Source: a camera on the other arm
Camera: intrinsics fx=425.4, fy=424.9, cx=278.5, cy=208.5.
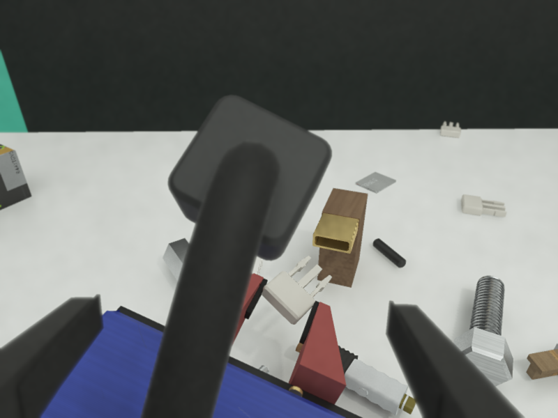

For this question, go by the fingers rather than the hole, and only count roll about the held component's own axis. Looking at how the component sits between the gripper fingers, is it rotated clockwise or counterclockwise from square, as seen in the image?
Clockwise
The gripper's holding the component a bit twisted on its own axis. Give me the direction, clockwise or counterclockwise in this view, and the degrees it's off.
Clockwise, 10°
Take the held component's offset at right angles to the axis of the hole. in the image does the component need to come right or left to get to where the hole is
right
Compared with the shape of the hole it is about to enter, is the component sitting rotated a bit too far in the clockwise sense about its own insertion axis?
Yes
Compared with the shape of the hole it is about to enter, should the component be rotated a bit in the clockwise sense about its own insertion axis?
No
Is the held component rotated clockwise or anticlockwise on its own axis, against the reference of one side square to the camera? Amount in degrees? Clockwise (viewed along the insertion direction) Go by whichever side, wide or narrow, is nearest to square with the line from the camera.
Anticlockwise, 6°
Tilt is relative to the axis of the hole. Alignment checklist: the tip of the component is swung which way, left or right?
right
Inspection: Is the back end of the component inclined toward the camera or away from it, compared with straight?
The back end is inclined 5° away from the camera.
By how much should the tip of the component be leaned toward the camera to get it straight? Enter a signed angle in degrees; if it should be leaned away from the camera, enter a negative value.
-5°
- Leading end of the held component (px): [318, 268]
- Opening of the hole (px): [331, 243]
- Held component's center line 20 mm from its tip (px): [295, 290]
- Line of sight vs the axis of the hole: 38°
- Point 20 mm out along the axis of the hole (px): [323, 265]
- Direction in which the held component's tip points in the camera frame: [0.61, -0.43, 0.67]
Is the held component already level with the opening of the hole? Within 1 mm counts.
No
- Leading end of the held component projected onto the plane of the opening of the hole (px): [329, 241]
